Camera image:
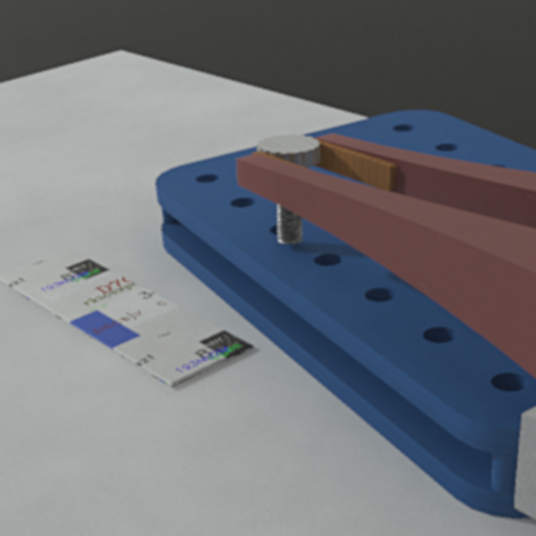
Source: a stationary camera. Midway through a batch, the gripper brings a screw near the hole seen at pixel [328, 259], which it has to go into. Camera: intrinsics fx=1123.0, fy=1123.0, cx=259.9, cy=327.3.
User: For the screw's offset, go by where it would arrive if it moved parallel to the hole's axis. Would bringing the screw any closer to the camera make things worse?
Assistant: No
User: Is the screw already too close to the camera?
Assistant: No
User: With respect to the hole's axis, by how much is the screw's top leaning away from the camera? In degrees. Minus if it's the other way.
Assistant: +2
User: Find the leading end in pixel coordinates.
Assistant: (290, 240)
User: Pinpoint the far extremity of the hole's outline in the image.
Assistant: (327, 253)
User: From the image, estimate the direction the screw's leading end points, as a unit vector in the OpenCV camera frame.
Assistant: [0.03, 0.90, 0.44]
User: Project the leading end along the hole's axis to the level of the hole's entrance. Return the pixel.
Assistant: (290, 245)
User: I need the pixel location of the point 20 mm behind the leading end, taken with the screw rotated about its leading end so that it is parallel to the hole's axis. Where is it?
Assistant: (284, 160)
